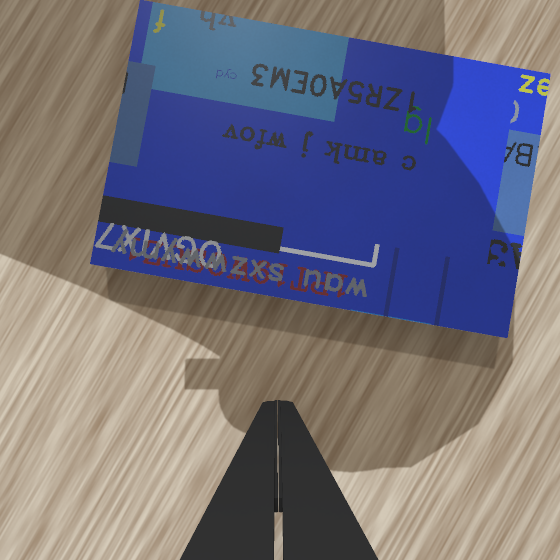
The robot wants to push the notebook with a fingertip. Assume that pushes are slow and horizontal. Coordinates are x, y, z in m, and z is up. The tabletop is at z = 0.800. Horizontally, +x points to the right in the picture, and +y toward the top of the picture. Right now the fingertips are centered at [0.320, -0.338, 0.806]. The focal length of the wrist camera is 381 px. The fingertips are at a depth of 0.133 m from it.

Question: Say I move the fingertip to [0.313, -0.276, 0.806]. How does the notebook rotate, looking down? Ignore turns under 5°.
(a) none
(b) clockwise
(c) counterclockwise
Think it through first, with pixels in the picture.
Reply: The push goes from [277, 405] to [258, 228].
In the picture, it goes mostly up.
The center of mass is at [320, 173].
The push's line passes left of the center of mass.
Pushing up, left of the center of mass, turns it clockwise.
Answer: b

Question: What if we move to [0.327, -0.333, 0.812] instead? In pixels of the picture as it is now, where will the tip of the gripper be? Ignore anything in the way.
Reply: [298, 398]
